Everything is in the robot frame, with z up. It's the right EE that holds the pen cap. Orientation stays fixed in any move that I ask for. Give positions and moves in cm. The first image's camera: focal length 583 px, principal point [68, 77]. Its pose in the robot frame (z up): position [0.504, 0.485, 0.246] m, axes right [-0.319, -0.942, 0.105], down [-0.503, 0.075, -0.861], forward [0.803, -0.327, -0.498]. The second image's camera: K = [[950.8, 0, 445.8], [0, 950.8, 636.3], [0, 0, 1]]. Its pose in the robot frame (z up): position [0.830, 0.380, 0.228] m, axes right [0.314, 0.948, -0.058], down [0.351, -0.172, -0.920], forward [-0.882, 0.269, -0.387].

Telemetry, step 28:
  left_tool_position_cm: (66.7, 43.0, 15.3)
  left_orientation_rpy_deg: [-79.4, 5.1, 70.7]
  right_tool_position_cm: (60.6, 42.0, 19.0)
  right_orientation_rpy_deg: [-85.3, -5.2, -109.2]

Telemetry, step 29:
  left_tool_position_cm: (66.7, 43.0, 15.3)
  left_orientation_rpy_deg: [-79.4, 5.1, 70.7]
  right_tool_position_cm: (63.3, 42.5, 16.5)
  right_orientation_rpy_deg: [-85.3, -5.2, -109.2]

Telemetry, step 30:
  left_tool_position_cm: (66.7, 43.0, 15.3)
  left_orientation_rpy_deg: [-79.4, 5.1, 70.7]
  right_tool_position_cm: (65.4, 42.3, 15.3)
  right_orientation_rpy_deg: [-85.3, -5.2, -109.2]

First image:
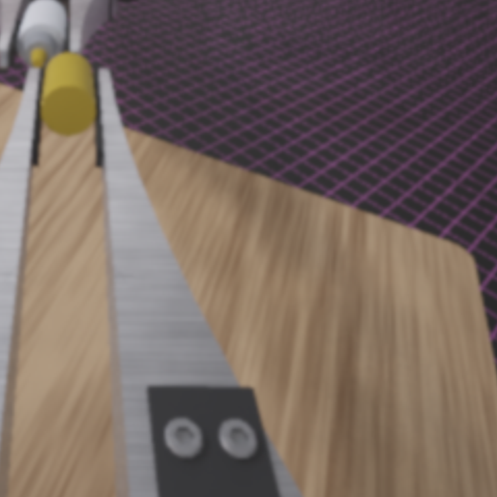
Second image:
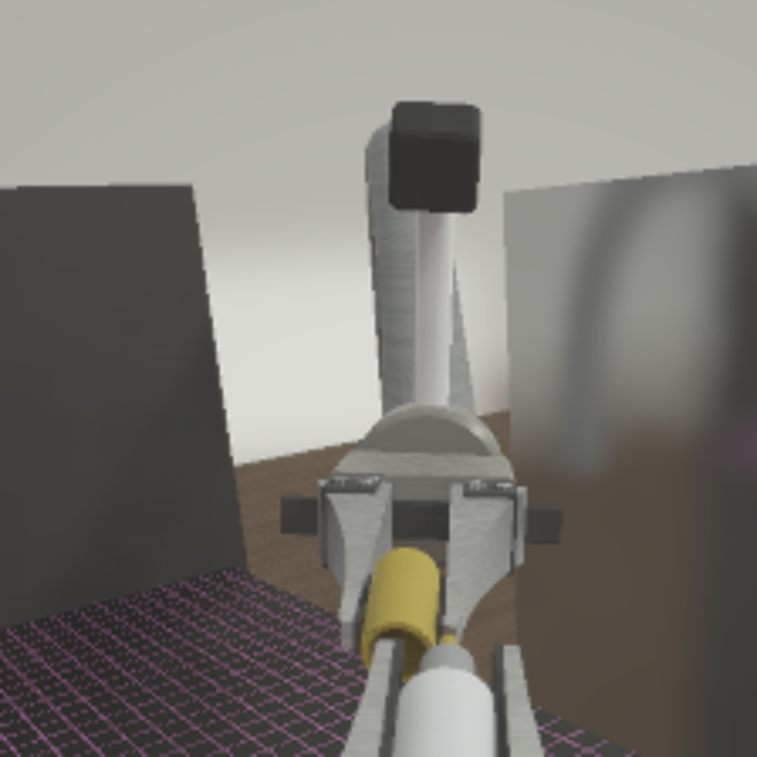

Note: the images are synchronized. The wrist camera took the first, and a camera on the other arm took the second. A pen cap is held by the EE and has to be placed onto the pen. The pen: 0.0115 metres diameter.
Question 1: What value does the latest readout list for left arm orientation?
[-79.4, 5.1, 70.7]

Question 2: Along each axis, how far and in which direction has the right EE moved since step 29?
(2.1, -0.2, -1.2)

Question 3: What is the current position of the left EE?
(66.7, 43.0, 15.3)
